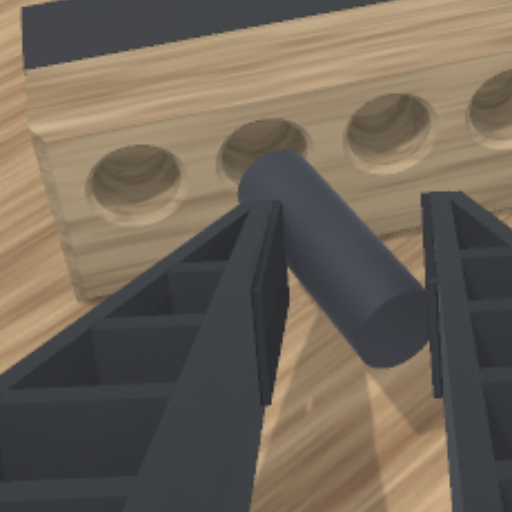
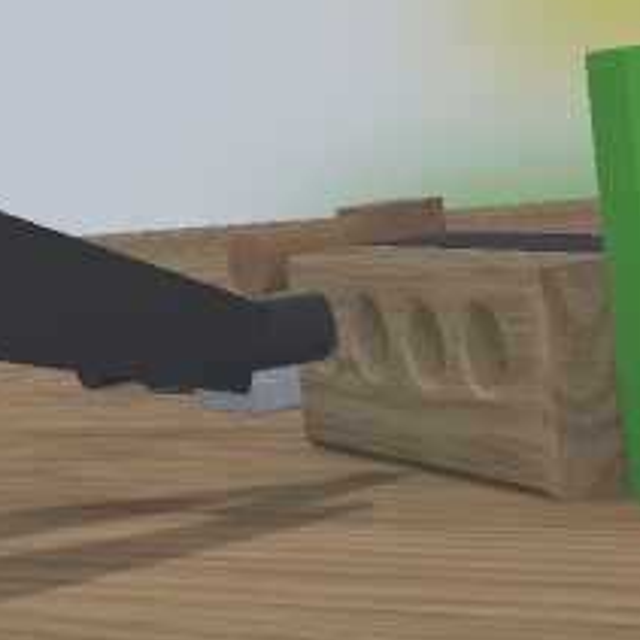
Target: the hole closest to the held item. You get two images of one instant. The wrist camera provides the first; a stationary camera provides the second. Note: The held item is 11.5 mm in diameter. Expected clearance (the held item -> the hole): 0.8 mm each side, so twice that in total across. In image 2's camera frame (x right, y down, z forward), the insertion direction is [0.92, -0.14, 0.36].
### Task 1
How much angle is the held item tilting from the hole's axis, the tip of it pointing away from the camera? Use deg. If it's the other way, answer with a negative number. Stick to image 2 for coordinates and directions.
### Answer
16

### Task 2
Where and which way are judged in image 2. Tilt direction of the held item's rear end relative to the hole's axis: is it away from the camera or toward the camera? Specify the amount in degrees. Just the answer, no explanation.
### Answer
Toward, 16°

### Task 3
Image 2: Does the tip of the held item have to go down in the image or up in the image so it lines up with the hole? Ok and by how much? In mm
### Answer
Down, 3 mm

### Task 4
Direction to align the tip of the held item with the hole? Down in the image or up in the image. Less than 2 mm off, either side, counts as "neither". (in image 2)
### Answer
Down
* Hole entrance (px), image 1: (266, 160)
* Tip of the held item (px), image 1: (274, 184)
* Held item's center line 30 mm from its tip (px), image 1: (380, 308)
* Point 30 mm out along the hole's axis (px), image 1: (306, 297)
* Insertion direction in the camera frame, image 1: [-0.23, -0.56, 0.80]
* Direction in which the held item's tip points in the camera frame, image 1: [-0.48, -0.46, 0.75]
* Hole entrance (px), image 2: (368, 337)
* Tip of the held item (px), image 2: (313, 327)
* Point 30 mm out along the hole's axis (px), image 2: (205, 364)
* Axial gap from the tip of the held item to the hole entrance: 10 mm
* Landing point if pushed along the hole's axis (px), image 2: (366, 318)
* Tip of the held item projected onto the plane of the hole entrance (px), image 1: (262, 143)
